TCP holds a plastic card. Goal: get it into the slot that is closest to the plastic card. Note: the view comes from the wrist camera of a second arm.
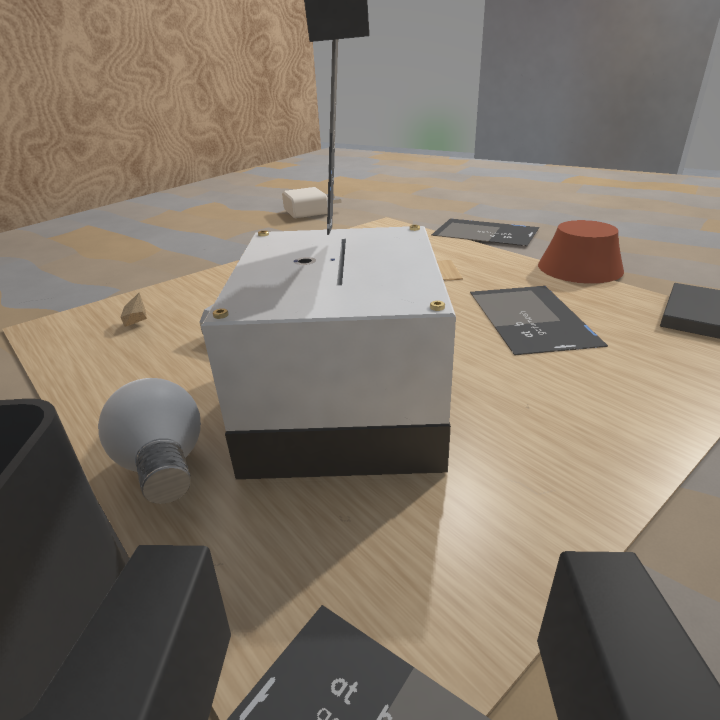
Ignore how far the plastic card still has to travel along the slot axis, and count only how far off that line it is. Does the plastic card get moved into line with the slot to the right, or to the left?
right
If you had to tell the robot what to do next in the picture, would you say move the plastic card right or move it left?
I'd say move it right.
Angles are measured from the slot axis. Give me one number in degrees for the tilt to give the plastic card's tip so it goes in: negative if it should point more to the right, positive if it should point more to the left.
-6°
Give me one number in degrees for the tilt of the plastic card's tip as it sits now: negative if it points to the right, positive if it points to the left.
+6°
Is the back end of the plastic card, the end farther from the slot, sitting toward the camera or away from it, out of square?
Away from it
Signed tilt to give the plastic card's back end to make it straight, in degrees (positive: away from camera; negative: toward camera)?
-14°
